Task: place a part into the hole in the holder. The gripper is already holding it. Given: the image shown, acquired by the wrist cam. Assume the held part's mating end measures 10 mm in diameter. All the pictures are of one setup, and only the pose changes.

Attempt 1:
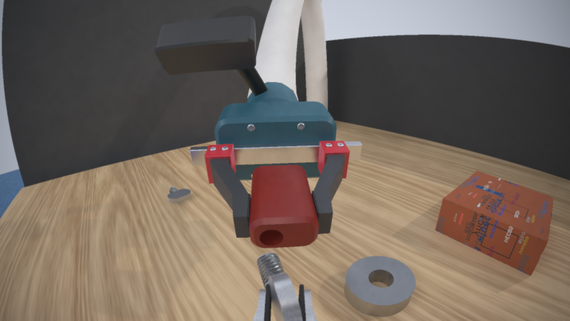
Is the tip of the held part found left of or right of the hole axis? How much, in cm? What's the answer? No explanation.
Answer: left, 0.20 cm

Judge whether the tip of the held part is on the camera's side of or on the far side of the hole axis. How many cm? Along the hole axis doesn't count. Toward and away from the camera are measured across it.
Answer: far side, 0.12 cm

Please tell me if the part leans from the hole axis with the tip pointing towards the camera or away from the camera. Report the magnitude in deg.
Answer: towards, 5 deg

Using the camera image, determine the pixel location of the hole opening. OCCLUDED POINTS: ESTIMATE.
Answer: (271, 238)

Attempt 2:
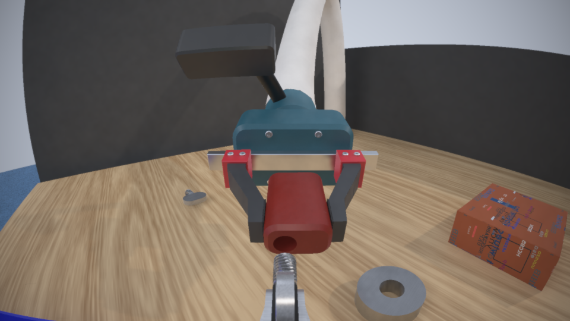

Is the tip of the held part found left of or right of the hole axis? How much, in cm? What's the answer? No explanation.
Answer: 0.00 cm

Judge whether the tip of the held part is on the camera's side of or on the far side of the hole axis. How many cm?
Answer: 0.00 cm

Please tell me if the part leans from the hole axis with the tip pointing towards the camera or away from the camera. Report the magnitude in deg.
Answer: 0 deg

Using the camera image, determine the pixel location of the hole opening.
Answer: (284, 244)
